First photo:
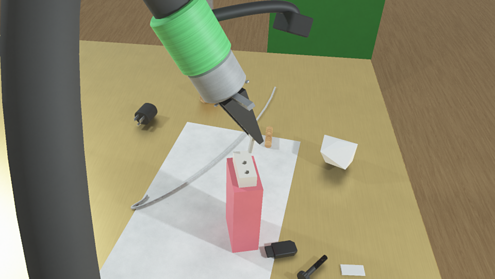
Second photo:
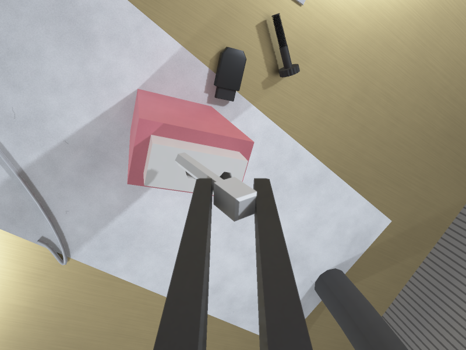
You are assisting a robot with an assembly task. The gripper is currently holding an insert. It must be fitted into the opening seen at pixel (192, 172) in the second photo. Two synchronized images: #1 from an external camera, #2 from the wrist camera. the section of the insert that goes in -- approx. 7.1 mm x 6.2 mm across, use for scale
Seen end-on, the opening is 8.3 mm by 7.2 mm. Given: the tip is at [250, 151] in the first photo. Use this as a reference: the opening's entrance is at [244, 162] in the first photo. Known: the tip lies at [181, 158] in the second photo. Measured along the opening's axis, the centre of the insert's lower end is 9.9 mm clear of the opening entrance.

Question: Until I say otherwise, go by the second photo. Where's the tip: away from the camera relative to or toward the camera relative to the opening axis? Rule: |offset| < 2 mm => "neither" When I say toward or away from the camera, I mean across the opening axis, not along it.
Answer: toward
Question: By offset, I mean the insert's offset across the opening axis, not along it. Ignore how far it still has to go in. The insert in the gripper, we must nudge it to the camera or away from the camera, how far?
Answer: Away from the camera, 13.4 mm.
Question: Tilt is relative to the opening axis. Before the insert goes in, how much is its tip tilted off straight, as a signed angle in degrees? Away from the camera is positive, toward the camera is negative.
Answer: -12°
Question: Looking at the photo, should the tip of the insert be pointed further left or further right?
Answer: It should be pointed further right.
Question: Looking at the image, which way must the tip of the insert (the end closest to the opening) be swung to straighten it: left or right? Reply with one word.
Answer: right
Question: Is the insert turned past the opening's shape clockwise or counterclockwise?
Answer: counterclockwise
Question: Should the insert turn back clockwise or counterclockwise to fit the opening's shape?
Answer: clockwise
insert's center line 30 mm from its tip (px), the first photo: [252, 139]
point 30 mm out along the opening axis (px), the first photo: [244, 144]
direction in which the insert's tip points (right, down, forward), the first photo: [-0.11, 0.51, 0.85]
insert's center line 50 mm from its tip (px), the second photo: [243, 205]
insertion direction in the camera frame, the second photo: [-0.27, -0.36, 0.89]
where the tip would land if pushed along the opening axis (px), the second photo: [178, 152]
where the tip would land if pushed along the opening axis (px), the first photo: [249, 157]
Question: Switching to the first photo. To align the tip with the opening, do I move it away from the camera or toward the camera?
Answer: toward
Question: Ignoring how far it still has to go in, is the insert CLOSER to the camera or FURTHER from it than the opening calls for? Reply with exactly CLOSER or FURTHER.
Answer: FURTHER
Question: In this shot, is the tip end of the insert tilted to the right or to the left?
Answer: It's tilted to the left.
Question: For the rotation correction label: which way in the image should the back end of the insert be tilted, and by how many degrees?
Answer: Left, 5°
